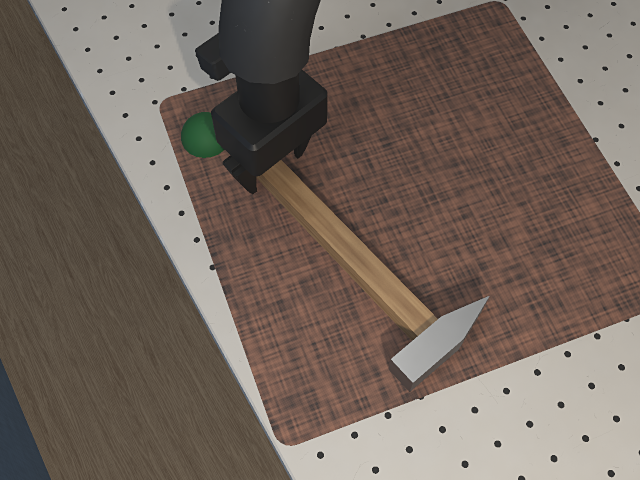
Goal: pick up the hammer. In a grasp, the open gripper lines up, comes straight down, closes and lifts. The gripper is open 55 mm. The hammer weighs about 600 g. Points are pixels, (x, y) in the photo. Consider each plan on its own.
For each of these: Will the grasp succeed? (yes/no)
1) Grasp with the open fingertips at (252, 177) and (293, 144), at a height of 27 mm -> no
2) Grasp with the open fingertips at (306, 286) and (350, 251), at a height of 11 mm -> no
